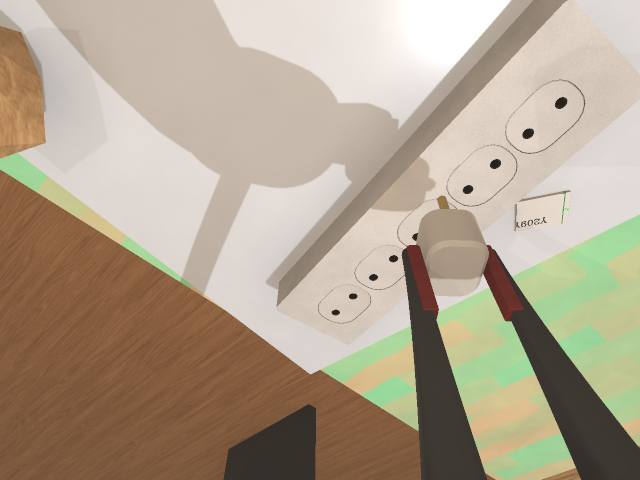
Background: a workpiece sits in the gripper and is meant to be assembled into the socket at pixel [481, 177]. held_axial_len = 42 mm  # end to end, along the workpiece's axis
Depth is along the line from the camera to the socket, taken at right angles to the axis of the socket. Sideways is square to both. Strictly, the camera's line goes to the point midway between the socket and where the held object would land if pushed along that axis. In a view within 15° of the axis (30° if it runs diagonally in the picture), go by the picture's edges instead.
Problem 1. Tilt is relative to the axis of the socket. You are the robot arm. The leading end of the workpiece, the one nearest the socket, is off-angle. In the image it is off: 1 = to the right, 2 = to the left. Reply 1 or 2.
1
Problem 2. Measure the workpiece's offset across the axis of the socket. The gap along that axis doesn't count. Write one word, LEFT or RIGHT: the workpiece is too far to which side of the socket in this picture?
LEFT
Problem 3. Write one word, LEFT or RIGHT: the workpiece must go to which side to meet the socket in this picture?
RIGHT
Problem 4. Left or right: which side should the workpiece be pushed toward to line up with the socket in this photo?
right
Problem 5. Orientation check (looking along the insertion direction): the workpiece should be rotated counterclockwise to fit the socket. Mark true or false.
False
